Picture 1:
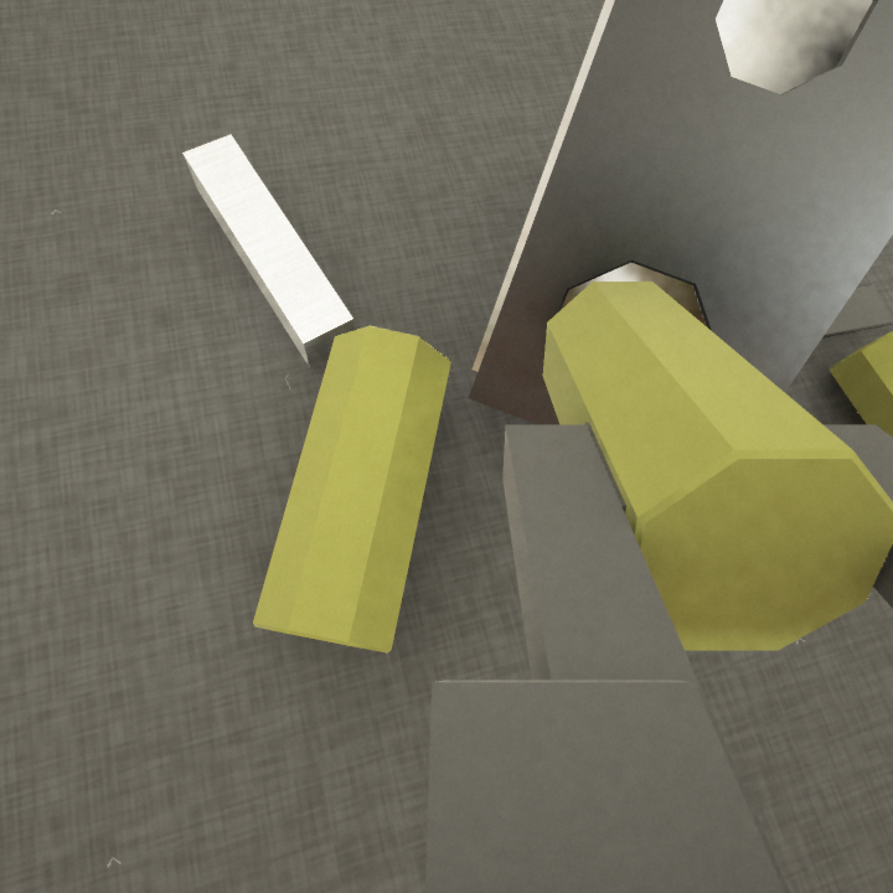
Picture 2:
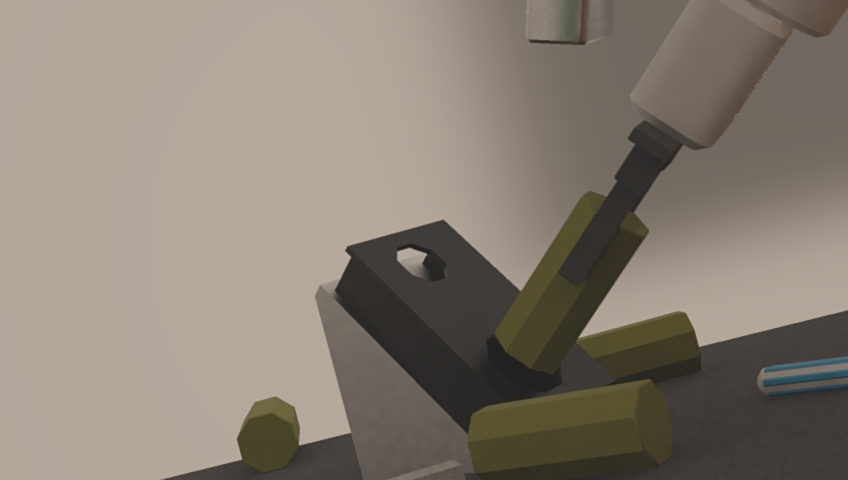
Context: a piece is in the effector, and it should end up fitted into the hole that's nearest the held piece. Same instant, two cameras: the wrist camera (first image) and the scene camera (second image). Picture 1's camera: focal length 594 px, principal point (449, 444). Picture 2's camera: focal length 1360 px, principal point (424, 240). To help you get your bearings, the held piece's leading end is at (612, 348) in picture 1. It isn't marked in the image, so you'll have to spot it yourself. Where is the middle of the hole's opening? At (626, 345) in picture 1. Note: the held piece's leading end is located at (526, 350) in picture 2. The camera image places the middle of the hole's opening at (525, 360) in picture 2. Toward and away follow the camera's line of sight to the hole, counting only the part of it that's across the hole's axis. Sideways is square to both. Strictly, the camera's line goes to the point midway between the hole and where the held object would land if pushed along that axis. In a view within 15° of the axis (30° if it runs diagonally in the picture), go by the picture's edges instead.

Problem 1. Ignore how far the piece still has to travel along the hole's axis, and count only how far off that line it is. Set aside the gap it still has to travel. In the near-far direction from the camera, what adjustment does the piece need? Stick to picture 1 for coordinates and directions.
Move it farther from the camera.

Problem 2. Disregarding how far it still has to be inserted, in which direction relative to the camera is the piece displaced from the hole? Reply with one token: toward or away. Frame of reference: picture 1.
toward

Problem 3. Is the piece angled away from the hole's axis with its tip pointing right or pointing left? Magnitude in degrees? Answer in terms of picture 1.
Left, 10.6°

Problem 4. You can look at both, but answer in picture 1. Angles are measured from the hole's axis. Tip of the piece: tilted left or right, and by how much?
Left by 10.6°

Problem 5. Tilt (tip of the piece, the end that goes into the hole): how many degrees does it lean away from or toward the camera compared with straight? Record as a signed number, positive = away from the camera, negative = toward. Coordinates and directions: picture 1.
-4.1°

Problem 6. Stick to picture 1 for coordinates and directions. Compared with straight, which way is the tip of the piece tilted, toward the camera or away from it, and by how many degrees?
Toward the camera, 4.1°

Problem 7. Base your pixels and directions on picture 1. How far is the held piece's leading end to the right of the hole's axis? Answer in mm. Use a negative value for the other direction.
-4

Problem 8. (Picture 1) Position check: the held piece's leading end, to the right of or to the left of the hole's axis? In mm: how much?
Left, 4 mm

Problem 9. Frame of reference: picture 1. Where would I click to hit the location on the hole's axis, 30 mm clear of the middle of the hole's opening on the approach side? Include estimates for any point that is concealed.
(635, 390)

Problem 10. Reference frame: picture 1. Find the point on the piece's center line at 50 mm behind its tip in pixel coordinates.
(680, 448)

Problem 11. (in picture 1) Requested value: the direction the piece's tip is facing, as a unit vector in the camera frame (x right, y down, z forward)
[0.00, -0.49, 0.87]

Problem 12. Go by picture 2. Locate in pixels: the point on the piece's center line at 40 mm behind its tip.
(570, 283)

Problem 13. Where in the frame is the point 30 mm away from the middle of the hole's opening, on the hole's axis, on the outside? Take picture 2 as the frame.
(552, 314)

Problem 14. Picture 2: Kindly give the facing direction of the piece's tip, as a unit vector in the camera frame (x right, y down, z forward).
[-0.48, 0.80, 0.35]

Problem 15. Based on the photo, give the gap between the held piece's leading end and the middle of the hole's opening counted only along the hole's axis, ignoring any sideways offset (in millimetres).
8 mm

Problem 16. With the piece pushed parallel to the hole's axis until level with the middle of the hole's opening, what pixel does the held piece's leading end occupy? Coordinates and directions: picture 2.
(519, 362)

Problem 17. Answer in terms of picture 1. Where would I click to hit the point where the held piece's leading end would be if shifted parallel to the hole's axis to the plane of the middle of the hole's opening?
(610, 338)

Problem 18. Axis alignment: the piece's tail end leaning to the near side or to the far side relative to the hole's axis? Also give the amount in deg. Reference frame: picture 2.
Far side, 11.3°

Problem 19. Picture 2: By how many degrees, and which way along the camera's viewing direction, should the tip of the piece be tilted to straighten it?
11.3° away from the camera
